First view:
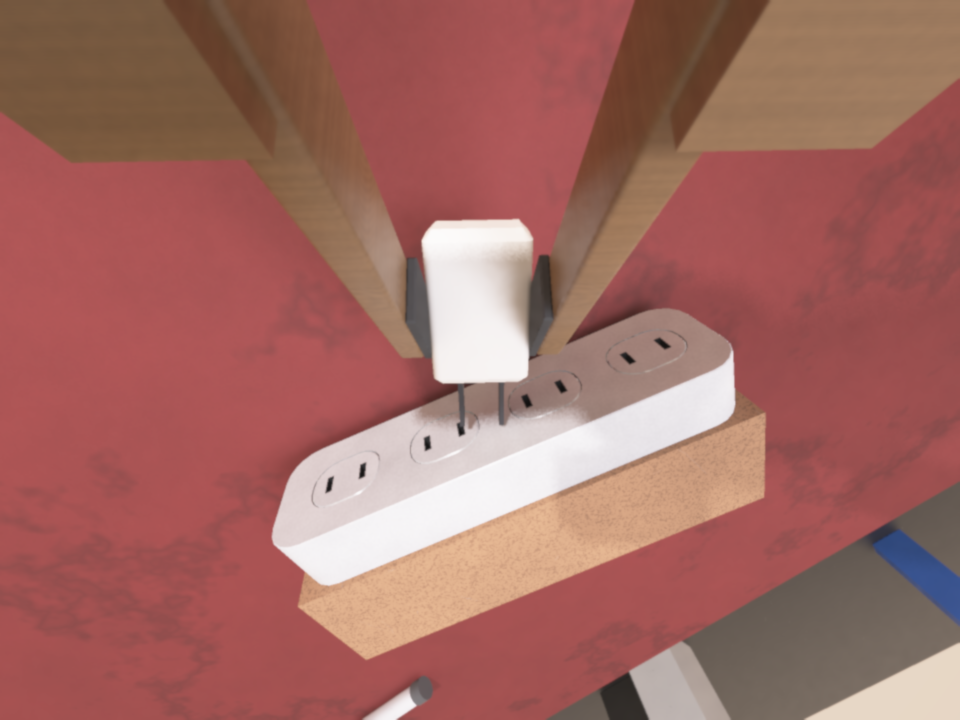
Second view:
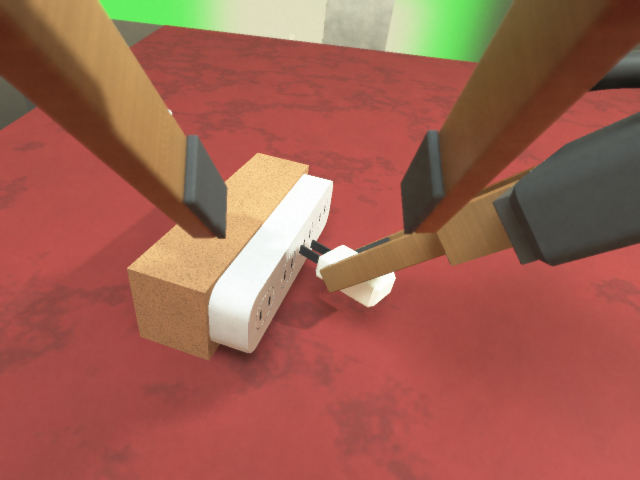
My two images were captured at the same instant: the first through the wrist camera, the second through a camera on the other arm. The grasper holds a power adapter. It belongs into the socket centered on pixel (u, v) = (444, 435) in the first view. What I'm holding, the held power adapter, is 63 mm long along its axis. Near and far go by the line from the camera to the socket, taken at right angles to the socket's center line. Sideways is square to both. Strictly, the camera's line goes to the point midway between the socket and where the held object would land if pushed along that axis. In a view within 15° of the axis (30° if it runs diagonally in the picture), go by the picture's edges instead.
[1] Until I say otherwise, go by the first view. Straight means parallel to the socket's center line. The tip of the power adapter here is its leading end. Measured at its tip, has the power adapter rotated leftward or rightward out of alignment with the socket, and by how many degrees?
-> Leftward, 20°
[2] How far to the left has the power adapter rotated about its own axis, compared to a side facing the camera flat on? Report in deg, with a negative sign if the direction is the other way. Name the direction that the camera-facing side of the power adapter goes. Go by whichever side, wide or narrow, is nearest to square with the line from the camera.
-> 0
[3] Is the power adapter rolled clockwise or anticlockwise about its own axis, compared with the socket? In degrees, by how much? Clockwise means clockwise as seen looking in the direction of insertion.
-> 9 degrees clockwise
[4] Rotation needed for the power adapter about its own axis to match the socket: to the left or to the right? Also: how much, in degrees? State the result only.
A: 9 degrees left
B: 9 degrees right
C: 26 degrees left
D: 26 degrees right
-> B
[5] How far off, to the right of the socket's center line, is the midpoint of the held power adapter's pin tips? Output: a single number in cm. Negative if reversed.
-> 1.36
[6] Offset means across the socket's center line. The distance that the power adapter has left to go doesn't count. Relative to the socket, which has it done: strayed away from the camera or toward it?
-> toward
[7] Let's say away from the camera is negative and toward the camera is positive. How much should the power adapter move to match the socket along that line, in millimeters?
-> -7.5 mm
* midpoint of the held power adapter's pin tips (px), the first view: [481, 420]
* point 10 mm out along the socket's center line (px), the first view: [432, 415]
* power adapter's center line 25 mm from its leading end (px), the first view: [480, 354]
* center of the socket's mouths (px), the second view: [307, 238]
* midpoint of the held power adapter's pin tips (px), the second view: [305, 245]
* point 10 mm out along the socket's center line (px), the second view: [320, 242]
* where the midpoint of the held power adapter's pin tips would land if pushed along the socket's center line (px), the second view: [300, 244]
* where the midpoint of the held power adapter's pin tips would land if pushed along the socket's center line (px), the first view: [485, 428]
